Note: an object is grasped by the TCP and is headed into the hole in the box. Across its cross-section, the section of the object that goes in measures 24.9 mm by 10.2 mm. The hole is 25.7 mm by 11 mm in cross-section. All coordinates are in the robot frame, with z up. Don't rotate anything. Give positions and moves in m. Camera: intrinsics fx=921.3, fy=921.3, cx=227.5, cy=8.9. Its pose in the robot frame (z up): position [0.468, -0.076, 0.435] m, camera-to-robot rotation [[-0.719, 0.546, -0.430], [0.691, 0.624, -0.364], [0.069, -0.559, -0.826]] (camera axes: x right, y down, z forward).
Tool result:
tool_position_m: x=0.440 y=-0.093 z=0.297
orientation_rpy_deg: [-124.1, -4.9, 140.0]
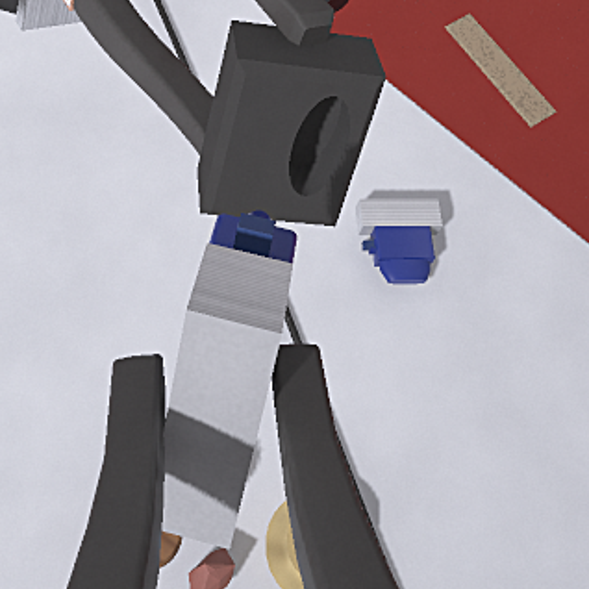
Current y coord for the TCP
-0.093
